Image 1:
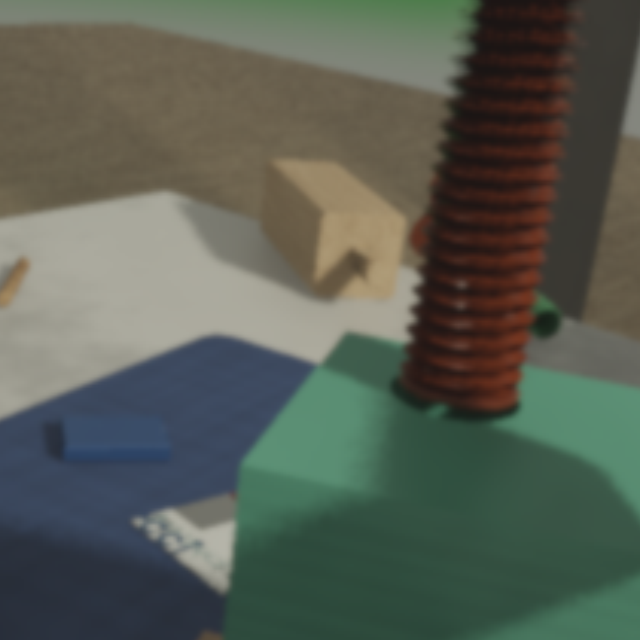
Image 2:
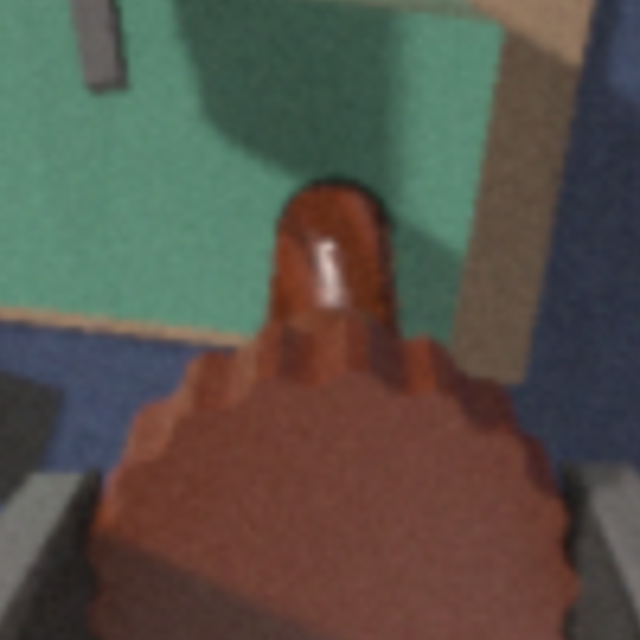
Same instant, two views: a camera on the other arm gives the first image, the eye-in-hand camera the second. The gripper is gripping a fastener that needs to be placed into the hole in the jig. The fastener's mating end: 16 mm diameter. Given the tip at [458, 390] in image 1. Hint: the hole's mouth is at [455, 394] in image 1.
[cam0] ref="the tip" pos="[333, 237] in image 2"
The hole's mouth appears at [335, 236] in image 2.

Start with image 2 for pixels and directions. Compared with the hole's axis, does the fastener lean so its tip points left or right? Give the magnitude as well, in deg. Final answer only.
0°
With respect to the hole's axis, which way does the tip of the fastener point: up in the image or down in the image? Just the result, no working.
Up
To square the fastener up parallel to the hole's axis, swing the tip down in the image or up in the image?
Down
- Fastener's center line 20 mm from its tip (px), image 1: [484, 237]
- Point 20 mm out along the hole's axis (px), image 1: [481, 244]
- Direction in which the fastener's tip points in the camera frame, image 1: [-0.13, 0.94, 0.32]
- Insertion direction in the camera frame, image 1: [-0.12, 0.92, 0.38]
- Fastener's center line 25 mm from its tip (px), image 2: [332, 293]
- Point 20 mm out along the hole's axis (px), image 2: [335, 270]
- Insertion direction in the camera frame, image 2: [0.01, -0.43, 0.90]
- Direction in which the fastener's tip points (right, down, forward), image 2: [0.01, -0.48, 0.88]
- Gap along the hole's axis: 0.001 m
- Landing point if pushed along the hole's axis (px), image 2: [333, 236]
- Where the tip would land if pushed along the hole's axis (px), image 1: [457, 394]
